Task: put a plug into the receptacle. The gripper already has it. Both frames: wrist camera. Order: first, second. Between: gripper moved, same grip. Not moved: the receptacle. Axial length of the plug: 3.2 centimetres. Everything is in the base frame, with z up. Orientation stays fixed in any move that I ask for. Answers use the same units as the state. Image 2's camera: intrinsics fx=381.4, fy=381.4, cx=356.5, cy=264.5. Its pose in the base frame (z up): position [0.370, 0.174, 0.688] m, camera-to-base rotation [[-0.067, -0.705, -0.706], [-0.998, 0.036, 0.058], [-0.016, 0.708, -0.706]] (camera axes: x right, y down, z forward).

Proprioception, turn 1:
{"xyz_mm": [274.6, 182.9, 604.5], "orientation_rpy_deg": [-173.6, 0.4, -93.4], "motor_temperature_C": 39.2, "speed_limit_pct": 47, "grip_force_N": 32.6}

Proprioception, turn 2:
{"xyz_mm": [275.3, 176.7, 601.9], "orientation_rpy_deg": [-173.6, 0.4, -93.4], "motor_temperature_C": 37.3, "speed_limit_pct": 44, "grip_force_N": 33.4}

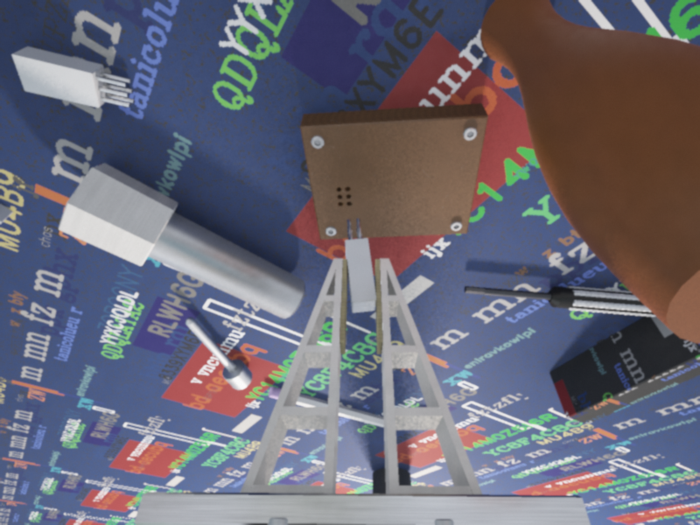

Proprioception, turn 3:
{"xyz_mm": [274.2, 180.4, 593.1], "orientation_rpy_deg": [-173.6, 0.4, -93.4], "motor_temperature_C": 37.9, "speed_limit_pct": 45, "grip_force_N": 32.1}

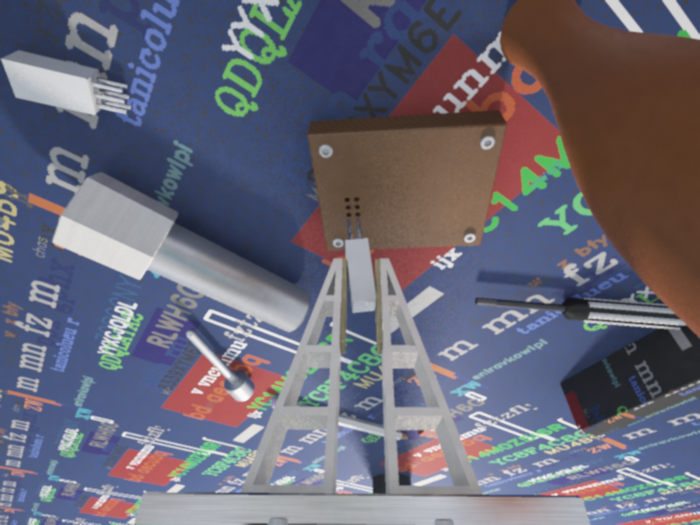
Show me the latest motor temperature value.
37.9 C
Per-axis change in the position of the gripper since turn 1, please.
[-0.4, -2.5, -11.4]
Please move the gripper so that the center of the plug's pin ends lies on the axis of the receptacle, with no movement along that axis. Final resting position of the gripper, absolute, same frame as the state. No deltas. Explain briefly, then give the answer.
Now at [274.2, 180.4, 593.1]
Move by [3.3, 0.2, 0.0]
x: 274.2 + 3.3 = 277.5
y: 180.4 + 0.2 = 180.6
z: 593.1 + 0.0 = 593.1
Answer: [277.5, 180.6, 593.1]
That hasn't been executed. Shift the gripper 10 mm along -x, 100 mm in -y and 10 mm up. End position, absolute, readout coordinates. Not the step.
[264.2, 80.4, 603.1]
